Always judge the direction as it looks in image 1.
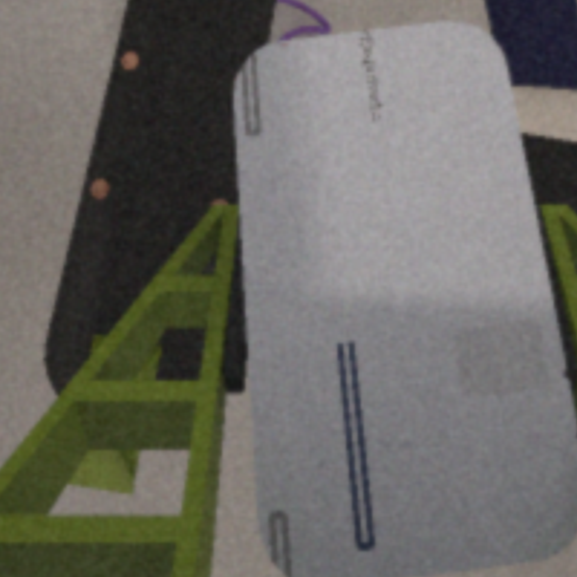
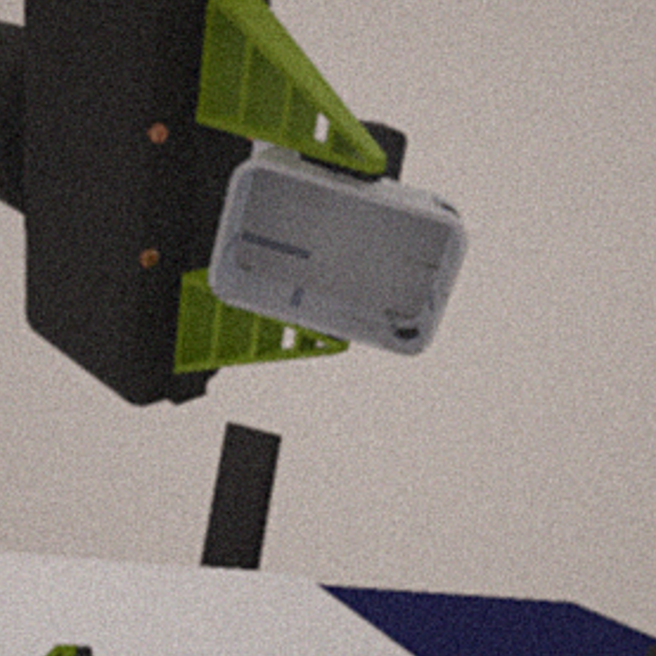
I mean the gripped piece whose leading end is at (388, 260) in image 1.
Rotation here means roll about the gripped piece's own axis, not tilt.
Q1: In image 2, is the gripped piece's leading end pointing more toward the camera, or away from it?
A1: Toward

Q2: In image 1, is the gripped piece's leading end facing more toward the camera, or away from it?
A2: Away

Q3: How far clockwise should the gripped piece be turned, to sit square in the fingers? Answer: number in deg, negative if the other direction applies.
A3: 6
